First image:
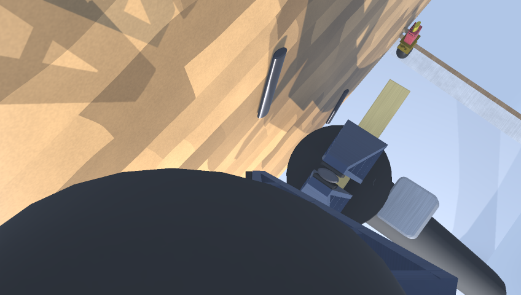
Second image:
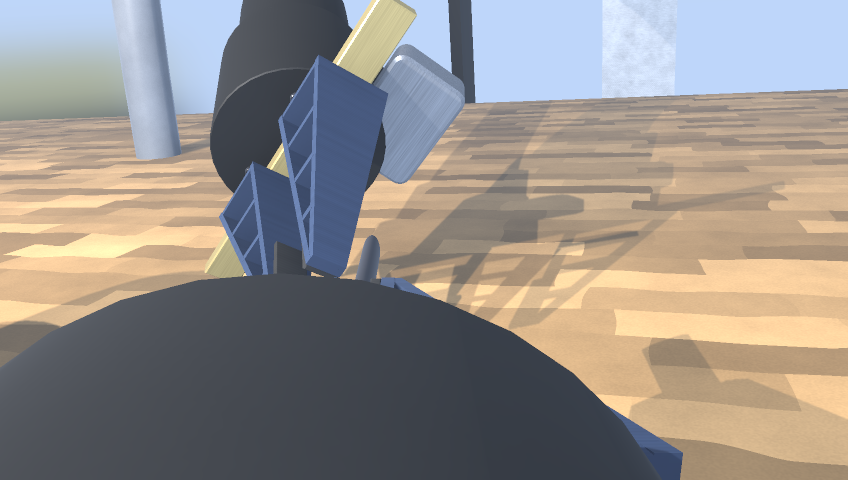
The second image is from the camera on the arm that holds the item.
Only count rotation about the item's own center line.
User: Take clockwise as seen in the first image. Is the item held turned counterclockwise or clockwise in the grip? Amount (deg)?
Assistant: Counterclockwise, 4 deg
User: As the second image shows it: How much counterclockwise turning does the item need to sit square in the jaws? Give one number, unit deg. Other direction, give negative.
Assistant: 4
